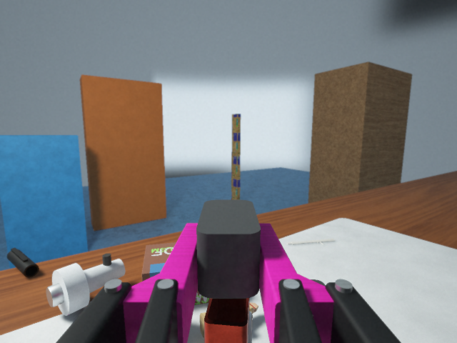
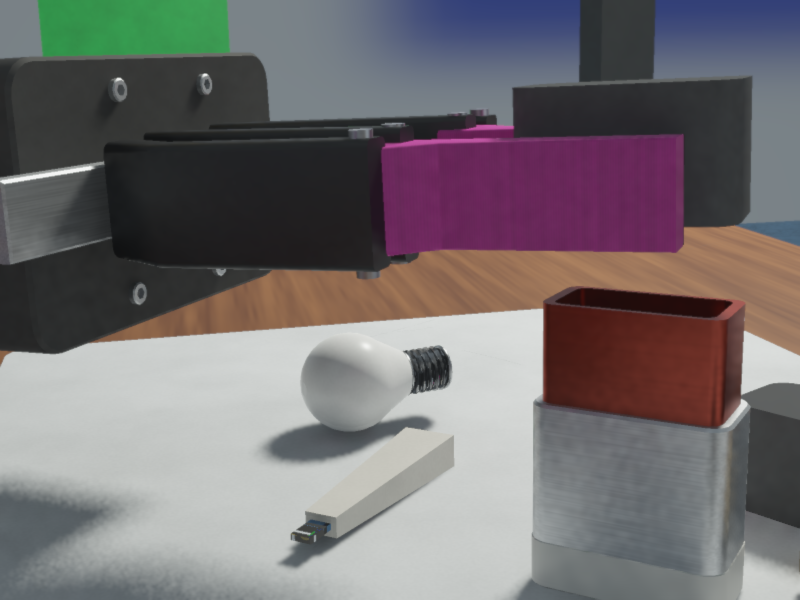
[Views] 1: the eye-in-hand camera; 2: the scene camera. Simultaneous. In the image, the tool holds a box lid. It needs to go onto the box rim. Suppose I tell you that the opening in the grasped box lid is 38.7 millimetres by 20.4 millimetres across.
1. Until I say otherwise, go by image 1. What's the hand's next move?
Turn the box lid 7° clockwise, as seen from its rear end. Move the box lid 2.6 mm to the far side. Then push it straight on.
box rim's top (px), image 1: (229, 297)
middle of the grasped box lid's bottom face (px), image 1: (228, 267)
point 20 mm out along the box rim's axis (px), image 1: (229, 258)
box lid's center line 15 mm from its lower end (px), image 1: (228, 237)
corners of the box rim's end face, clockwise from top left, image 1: (216, 274), (250, 277), (247, 327), (202, 323)
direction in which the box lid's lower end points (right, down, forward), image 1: [0.00, 0.98, 0.18]
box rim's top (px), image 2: (642, 301)
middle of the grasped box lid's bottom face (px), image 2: (632, 217)
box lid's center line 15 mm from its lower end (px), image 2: (631, 140)
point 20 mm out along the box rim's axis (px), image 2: (645, 201)
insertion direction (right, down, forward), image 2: [0.02, 0.98, 0.22]
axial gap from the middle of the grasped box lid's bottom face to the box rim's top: 16.7 mm
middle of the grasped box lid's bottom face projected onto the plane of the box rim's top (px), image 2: (630, 300)
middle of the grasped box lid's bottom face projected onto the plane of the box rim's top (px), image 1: (228, 300)

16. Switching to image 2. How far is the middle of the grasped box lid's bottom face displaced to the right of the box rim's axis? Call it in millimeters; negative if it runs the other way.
-2.5
